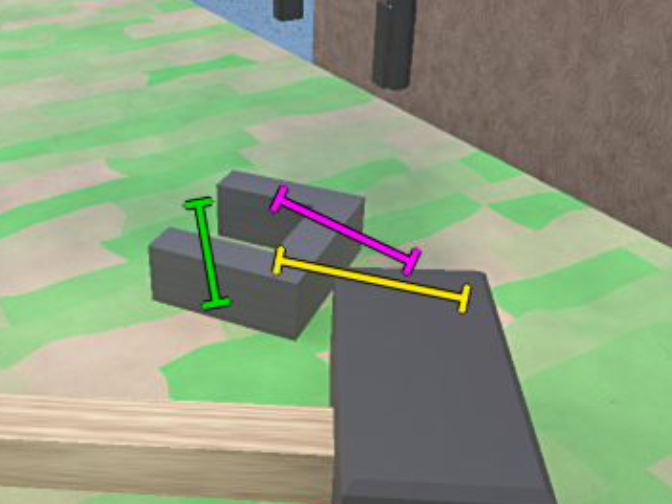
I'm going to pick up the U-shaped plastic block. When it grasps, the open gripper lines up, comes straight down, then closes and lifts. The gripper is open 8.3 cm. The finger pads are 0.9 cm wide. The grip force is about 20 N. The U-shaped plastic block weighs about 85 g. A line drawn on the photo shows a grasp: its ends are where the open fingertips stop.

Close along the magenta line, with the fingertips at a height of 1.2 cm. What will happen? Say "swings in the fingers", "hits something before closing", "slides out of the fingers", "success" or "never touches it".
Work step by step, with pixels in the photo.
Open fingertips: (278, 199) and (411, 261)
Way in: clear.
The fingers overlap it by 1.7 cm from their tips.
They meet a corner or a slope.
That's too steep for friction to hold.
Answer: slides out of the fingers
